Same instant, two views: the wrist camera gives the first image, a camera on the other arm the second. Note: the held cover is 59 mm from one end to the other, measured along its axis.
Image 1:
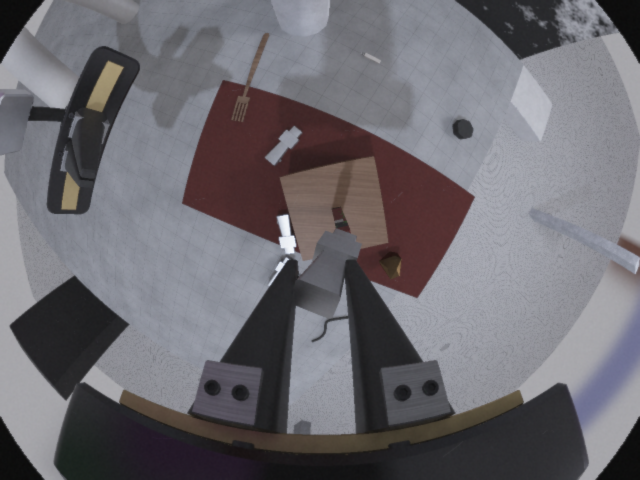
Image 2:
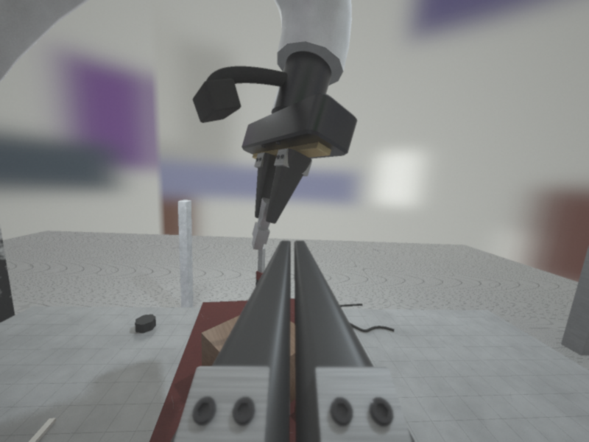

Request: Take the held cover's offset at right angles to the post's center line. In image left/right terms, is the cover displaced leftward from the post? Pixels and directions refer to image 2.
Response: Yes
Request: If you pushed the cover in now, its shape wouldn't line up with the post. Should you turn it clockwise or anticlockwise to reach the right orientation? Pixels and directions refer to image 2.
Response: Turn it anticlockwise.
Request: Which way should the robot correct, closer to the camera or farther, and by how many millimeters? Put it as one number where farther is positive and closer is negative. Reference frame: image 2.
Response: +7.4 mm
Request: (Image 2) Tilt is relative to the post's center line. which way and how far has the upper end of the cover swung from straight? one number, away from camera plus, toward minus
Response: -12°
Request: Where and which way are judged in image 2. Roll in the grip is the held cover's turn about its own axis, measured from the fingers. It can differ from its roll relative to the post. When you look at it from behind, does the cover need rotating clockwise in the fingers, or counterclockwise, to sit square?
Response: counterclockwise
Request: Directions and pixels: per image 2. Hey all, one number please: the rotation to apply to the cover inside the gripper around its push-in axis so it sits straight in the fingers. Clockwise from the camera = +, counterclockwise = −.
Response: -14°
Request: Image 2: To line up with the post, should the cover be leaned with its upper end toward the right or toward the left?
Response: Its upper end should be leaned toward the left.
